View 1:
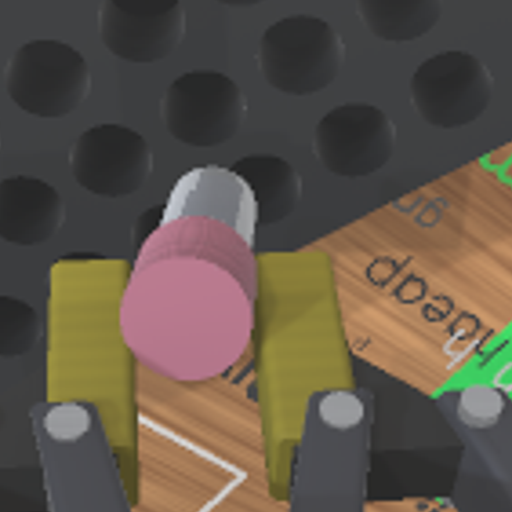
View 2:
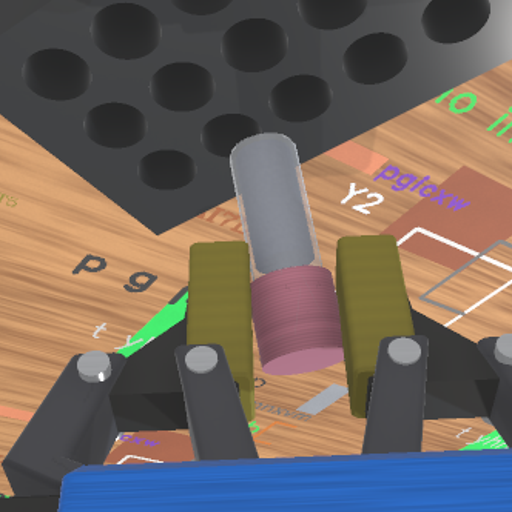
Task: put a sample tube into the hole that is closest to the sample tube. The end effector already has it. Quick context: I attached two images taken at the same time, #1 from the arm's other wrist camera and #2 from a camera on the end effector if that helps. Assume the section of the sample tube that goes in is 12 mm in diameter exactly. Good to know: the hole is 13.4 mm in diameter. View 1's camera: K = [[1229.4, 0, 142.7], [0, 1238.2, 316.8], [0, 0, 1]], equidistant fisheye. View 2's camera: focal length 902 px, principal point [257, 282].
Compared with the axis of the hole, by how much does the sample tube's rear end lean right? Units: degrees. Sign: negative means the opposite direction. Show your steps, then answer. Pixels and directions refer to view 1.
Tip at [213, 206]
30 mm back along its center line: [193, 287]
If it were straight, that would be at [216, 343]
The difference has a component of 21.7 px left
At about 8.56 px/mm, that's 21.7 / 8.56 = 2.5 mm
Its rear end leans asin(2.5 / 30) = 5° that way, so its tip points right
So: -5

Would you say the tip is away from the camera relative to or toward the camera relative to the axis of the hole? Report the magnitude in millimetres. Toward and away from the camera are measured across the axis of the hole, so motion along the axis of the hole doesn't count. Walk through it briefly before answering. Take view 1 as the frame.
View 1: tip at [213, 206], hole at [203, 109]
View 2: tip at [261, 149], hole at [254, 46]
Let g be the gap along the axis, d the offset away from view 1's camera, and s the offset to the right in view 1
s ≈ 1.1 mm
In view 1 it looks 13.4 mm out along the axis: 0.47 g + 0.88 d - 0.01 s = 13.4
In view 2 it looks 17.7 mm out along the axis: 0.65 g - 0.76 d - 0.04 s = 17.7
Solving: g = 27.8 mm, d = 0.4 mm
So: away, 0.4 mm

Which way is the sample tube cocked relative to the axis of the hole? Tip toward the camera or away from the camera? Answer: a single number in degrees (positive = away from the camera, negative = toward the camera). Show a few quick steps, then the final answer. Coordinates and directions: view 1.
If it were straight, the sample tube would be seen about 32° from end-on
It's seen about 18° from end-on
Its rear end leans 32 - 18 = 14° toward the camera, so its tip points away from the camera
So: +14
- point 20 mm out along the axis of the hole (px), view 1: [204, 174]
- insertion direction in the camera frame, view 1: [0.03, -0.61, 0.79]
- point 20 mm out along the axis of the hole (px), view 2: [263, 118]
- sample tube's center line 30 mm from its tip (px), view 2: [294, 306]
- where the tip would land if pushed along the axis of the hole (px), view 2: [249, 44]
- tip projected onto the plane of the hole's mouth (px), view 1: [210, 111]
